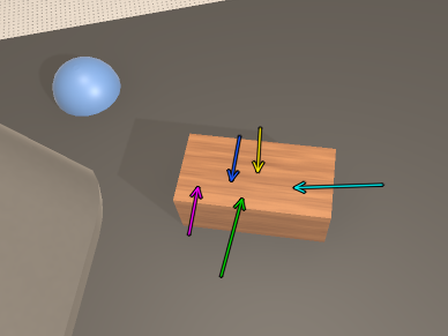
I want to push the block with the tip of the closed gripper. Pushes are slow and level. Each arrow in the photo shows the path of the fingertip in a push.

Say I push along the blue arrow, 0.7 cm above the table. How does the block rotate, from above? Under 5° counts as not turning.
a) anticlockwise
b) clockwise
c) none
a

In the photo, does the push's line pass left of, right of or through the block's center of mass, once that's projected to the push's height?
Left of it

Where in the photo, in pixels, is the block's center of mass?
(257, 188)

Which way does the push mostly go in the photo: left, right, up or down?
down

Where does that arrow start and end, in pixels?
From (239, 136) to (231, 180)
